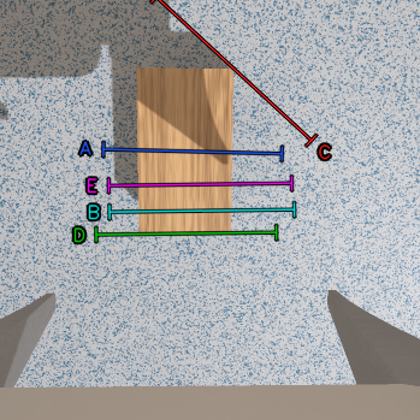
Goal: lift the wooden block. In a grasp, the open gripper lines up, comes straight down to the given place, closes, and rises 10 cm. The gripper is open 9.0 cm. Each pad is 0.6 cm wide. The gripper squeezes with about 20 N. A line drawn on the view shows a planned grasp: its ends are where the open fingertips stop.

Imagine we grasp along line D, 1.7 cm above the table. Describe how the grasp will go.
It slips out as the fingers close.
